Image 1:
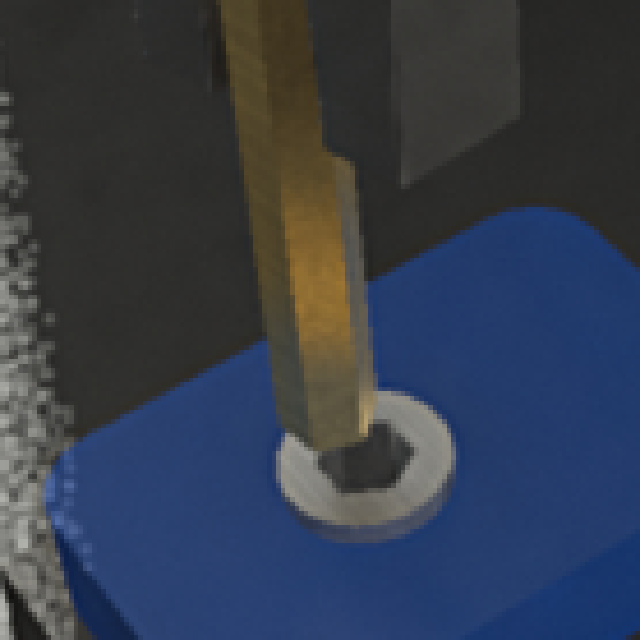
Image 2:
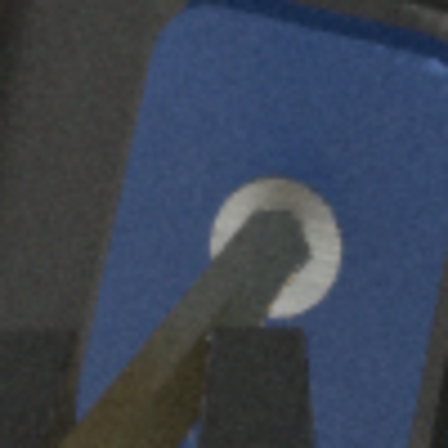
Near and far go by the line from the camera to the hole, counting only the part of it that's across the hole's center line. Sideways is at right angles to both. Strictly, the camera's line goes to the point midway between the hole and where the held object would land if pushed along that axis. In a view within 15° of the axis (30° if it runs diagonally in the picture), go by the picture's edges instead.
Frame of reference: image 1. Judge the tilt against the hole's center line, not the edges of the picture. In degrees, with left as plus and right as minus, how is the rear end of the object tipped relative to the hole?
-2°
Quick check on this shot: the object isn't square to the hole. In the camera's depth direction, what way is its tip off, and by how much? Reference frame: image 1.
Away from the camera, 5°
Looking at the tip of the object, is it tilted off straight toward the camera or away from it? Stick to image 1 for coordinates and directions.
Away
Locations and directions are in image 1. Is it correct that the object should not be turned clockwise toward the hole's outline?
No
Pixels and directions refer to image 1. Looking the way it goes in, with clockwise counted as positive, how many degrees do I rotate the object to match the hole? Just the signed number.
+11
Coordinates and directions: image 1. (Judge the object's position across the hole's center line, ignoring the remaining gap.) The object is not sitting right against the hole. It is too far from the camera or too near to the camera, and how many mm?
Too near to the camera, by 1.0 mm.
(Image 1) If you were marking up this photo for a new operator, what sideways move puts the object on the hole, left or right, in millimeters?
Right, 2.3 mm
